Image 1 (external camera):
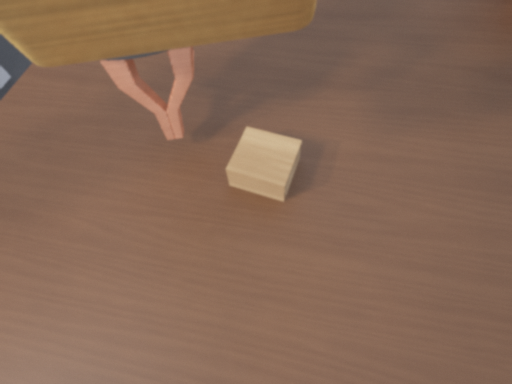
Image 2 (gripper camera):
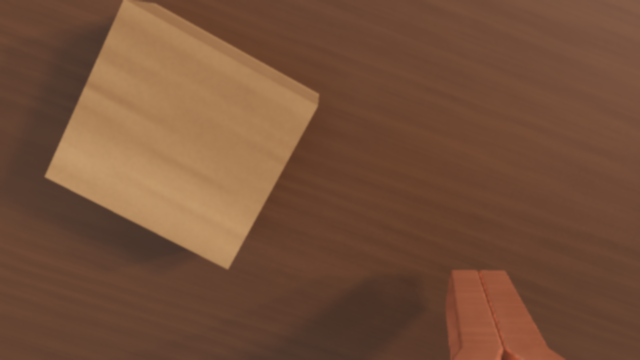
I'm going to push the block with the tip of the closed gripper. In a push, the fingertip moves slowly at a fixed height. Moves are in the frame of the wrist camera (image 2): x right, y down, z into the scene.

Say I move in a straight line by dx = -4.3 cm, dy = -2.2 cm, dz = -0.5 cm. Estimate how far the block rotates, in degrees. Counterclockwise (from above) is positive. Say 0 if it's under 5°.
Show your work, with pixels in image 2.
The push goes from [474, 289] to [247, 173].
In image 2, it goes mostly left.
The center of mass is at [190, 132]. Projected to the push's height, it's at [184, 137].
The push's line passes through the center of mass.
Pushing left, through the center of mass, slides it with almost no turn.
Answer: 0
